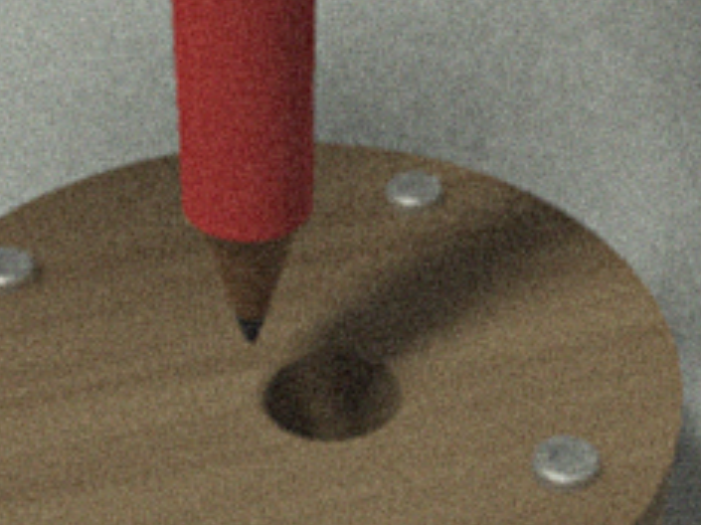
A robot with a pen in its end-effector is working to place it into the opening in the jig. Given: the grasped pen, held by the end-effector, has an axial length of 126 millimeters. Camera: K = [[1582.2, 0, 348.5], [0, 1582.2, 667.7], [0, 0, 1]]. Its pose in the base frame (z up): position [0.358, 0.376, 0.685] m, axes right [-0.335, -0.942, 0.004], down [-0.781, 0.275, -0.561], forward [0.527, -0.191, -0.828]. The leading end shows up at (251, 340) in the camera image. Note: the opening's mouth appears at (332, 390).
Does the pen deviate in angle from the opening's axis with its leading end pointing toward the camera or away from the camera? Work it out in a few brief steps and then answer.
Leading end at (251, 340)
20 mm back along its center line: (246, 120)
If it were straight, that would be at (231, 124)
The difference has a component of 3.9 px away from the camera
At about 7.19 px/mm, that's 3.9 / 7.19 = 0.5 mm
Its back end leans asin(0.5 / 20) = 1° that way, so its leading end points toward the camera
Final answer: toward

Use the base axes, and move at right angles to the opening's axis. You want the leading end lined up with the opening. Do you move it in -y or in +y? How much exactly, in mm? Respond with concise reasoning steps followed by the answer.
Move right ≈ 6.7 mm, along [-0.27, -0.96, 0.02]
Move away from the camera ≈ 2.0 mm, along [0.96, -0.27, -0.11]
y: 6.7 × -0.96 + 2.0 × -0.27 = -7.0 mm
Final answer: -y, 7.0 mm

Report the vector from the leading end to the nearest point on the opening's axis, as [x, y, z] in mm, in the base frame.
[0.1, -7.0, -0.1]

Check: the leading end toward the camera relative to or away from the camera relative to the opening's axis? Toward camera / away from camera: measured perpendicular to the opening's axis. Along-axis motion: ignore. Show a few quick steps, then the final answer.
Leading end at (251, 340), opening at (332, 390)
Gap along the axis ≈ 7.7 mm
Pushed straight in, it lands at (257, 410)
Its miss has a component of 14.7 px toward the camera
Scale that way ≈ 7.38 px/mm
Offset = 14.7 / 7.38 = 2.0 mm
Final answer: toward

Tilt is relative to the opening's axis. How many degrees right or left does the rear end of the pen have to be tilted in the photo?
3° left.

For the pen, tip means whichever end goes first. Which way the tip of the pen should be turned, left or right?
It should be turned to the right.

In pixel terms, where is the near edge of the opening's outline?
(336, 436)

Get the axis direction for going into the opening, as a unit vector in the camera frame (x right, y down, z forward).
[0.03, 0.65, 0.76]

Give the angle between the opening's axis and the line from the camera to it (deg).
50°
